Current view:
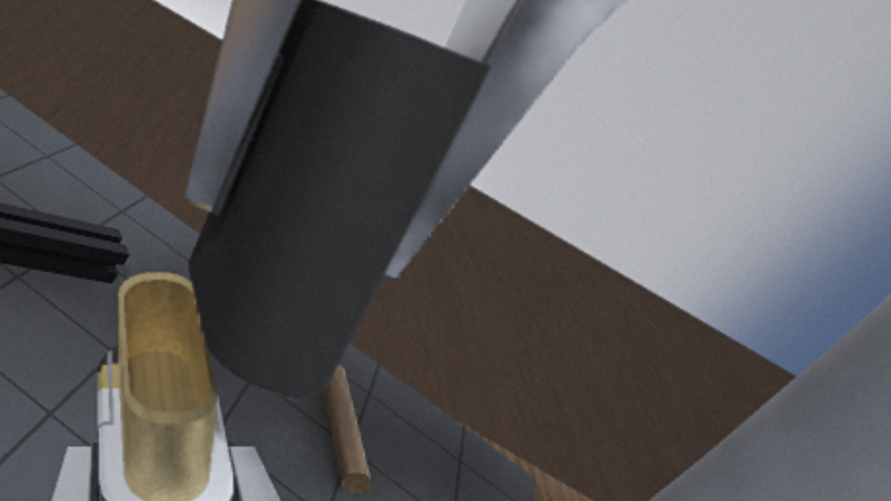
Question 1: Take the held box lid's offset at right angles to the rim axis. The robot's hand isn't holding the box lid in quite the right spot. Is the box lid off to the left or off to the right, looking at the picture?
It's off to the right.

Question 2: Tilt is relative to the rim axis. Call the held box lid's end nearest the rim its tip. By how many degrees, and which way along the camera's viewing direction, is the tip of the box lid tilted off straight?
14° toward the camera

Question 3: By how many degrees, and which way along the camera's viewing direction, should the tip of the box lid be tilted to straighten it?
14° away from the camera

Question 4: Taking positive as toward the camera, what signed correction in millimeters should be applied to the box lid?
-0.6 mm

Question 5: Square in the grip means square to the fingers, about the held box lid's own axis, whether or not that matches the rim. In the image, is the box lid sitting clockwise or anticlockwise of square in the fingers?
anticlockwise

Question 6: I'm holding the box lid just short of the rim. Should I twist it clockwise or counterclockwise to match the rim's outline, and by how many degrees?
Counterclockwise, 3 degrees.

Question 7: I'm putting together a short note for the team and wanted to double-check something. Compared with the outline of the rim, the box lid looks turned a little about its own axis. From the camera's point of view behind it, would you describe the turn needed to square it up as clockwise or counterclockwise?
Counterclockwise

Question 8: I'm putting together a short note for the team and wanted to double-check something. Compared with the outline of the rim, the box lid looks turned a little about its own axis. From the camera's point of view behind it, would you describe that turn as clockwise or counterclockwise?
Clockwise

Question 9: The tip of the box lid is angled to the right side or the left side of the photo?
It is angled to the left side.

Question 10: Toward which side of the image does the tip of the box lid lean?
Left

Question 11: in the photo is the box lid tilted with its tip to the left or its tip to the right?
left
